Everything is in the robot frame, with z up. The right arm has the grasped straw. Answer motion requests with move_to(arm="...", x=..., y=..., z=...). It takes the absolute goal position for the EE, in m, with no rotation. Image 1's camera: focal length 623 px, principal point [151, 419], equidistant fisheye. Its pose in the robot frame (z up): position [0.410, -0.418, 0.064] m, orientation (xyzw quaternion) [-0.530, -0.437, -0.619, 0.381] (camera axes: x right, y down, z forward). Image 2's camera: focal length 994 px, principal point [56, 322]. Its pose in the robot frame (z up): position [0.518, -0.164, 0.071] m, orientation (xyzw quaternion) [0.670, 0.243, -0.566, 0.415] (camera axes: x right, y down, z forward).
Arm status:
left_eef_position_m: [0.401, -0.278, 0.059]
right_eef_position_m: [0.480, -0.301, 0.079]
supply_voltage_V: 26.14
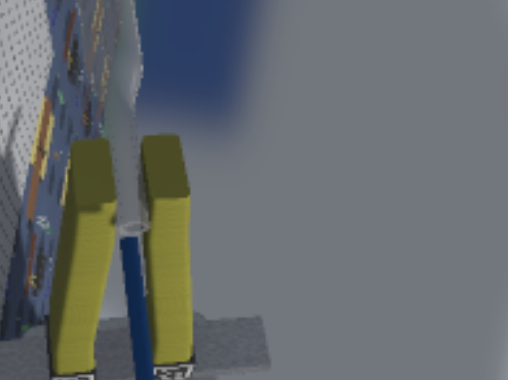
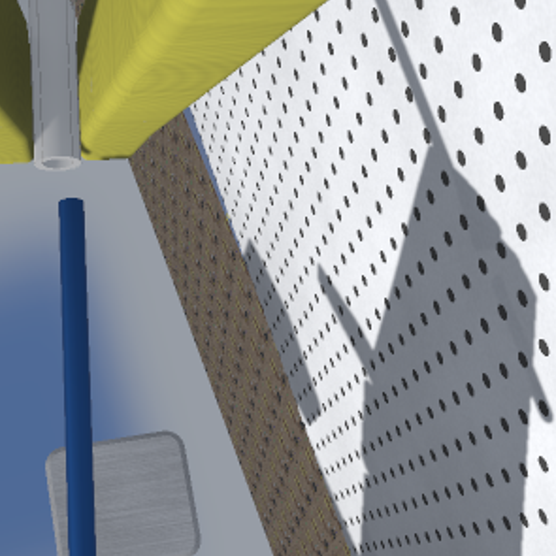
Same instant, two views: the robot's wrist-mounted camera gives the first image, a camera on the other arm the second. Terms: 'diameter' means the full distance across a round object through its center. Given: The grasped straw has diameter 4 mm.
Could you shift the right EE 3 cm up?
move_to(arm="right", x=0.480, y=-0.301, z=0.109)
